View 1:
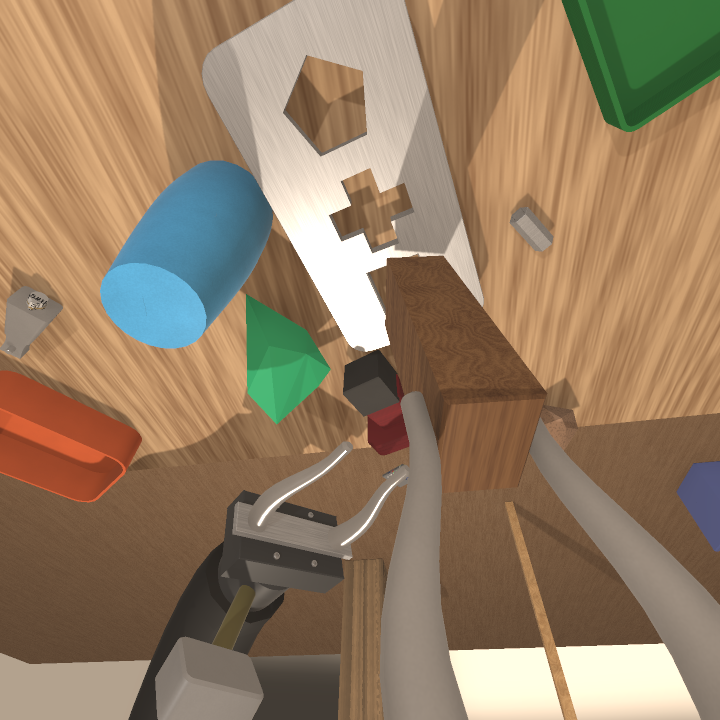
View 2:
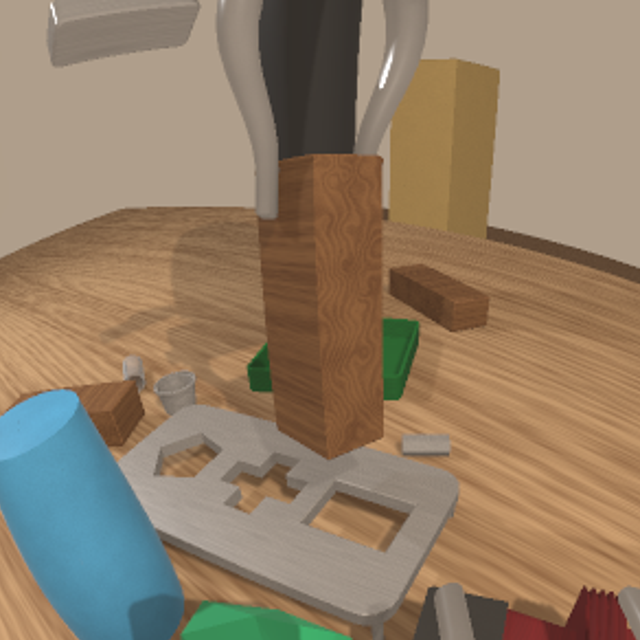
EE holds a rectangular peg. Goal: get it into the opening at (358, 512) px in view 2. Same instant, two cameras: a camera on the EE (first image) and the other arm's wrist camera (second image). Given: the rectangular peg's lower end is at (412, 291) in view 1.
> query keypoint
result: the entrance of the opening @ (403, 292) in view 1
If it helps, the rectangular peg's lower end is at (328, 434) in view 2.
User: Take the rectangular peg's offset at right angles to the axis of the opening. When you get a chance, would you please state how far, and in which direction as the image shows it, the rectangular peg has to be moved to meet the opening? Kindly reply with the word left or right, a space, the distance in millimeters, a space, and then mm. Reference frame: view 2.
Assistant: right 10 mm
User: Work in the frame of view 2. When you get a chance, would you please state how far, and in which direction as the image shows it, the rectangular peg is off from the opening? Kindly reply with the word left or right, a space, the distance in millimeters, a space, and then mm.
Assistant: left 10 mm
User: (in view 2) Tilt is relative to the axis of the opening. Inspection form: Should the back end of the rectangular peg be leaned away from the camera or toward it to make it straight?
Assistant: The back end should be leaned 9° toward the camera.
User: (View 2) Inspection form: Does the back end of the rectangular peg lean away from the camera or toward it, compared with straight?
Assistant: The back end leans 9° away from the camera.
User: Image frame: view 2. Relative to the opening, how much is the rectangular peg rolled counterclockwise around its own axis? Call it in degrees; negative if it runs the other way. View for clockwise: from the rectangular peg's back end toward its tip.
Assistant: -23
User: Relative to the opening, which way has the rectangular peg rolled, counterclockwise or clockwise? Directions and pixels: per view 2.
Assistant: clockwise
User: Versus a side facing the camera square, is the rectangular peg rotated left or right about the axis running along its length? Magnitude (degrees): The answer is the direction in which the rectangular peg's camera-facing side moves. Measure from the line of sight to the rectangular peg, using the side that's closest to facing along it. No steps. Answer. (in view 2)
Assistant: right, 34°
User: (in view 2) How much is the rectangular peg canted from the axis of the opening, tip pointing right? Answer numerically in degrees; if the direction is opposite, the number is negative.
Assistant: -1
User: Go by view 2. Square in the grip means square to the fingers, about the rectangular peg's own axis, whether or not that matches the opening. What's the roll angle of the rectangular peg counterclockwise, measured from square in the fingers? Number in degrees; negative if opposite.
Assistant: 8
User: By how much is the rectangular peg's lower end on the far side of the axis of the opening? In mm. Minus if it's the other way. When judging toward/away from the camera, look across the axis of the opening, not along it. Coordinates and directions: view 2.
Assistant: 17
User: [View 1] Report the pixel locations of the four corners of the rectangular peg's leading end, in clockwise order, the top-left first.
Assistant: (388, 259), (440, 256), (434, 321), (386, 323)
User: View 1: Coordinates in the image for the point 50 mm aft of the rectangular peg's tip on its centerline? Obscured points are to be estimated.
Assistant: (434, 338)
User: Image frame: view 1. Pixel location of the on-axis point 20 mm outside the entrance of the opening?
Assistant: (406, 310)
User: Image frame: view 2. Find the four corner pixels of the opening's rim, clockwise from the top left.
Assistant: (335, 479), (415, 504), (385, 551), (300, 521)
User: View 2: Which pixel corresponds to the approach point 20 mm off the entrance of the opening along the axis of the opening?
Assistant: (356, 479)
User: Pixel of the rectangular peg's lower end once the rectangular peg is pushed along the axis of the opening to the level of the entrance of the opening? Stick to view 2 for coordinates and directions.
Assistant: (334, 489)
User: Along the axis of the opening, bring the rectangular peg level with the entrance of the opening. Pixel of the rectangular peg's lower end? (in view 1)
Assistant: (408, 263)
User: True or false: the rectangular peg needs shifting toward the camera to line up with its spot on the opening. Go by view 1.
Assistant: False
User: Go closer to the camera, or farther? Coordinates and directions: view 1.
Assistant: Farther.
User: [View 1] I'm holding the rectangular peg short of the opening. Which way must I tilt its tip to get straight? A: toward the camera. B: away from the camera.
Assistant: A
